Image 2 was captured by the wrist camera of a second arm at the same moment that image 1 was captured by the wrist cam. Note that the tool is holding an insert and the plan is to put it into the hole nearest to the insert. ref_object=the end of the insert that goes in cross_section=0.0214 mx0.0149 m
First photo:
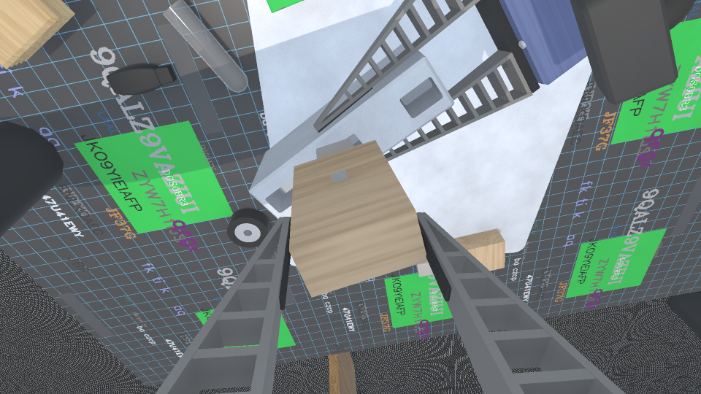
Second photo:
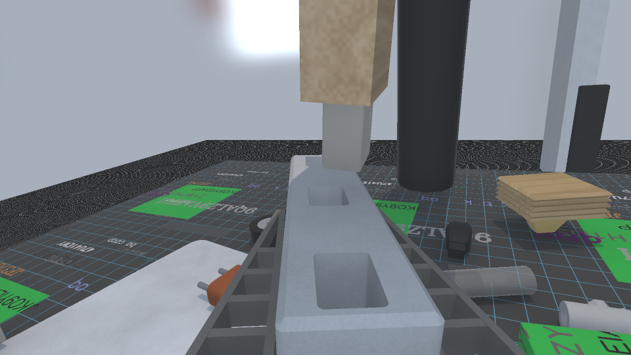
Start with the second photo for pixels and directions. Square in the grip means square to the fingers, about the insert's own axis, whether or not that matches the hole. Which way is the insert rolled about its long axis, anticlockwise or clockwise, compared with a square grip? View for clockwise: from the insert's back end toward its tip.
anticlockwise
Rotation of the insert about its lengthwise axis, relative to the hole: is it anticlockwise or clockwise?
clockwise
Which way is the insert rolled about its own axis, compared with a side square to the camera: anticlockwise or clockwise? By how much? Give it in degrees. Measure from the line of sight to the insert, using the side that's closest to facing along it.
12° clockwise
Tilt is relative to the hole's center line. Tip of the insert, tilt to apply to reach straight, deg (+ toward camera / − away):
6°
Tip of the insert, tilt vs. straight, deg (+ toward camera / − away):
-6°
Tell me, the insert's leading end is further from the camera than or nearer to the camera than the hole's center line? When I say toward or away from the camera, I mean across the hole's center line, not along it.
further
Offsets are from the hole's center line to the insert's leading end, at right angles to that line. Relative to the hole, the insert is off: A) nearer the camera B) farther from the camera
B
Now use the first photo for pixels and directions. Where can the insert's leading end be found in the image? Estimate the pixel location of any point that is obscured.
(336, 154)
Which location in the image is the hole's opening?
(347, 151)
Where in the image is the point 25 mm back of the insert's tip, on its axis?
(340, 170)
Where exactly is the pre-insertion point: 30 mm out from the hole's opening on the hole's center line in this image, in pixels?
(348, 174)
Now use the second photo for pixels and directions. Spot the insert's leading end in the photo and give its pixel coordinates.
(346, 161)
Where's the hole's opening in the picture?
(327, 195)
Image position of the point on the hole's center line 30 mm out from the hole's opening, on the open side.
(327, 120)
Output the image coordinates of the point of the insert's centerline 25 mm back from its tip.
(349, 97)
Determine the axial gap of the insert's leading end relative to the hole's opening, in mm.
13.5
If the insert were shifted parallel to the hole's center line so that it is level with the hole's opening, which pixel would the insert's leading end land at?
(345, 192)
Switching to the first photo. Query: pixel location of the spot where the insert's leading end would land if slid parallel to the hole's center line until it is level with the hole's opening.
(336, 145)
